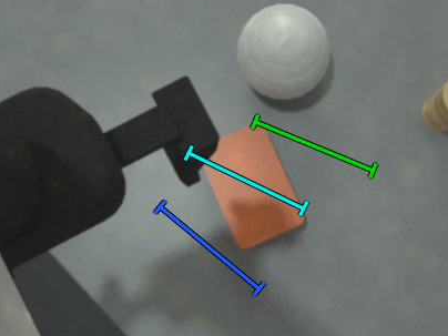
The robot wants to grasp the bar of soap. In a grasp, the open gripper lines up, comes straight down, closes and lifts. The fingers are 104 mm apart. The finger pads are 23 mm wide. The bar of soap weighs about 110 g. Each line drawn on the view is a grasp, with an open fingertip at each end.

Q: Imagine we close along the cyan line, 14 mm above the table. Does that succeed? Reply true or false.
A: false
